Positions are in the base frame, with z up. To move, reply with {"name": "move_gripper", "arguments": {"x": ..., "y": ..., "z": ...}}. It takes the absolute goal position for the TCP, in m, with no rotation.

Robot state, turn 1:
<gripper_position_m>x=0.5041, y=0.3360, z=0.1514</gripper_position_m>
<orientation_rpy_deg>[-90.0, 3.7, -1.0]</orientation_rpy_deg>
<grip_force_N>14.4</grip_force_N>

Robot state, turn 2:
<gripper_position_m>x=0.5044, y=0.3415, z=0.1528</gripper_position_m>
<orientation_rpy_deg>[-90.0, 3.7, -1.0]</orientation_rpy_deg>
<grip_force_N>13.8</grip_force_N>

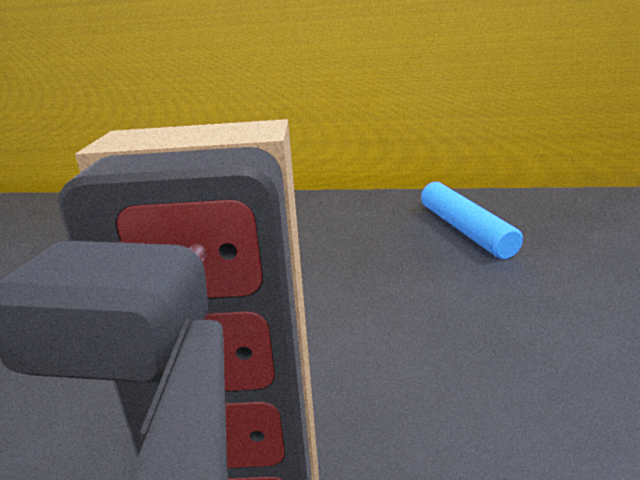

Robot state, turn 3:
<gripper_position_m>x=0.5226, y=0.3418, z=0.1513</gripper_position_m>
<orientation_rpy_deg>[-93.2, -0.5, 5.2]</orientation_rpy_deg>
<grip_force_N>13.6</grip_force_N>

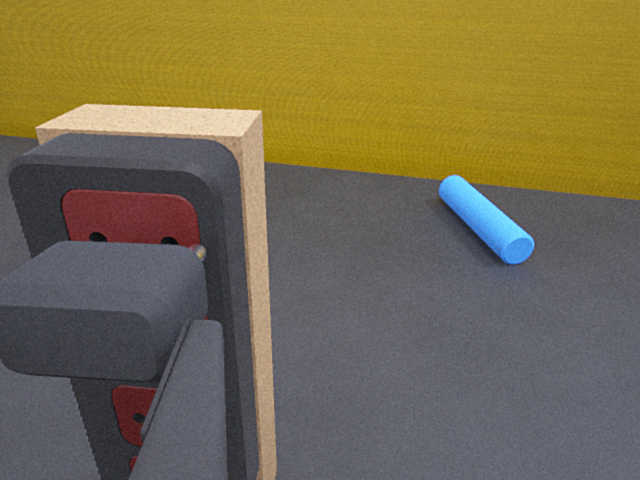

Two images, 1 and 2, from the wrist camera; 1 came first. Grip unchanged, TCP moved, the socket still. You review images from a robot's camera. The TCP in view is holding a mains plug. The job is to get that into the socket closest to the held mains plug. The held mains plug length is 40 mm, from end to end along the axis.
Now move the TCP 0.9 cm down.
{"name": "move_gripper", "arguments": {"x": 0.5226, "y": 0.3418, "z": 0.1423}}
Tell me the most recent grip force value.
13.6 N
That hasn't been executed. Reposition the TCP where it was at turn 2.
{"name": "move_gripper", "arguments": {"x": 0.5044, "y": 0.3415, "z": 0.1528}}
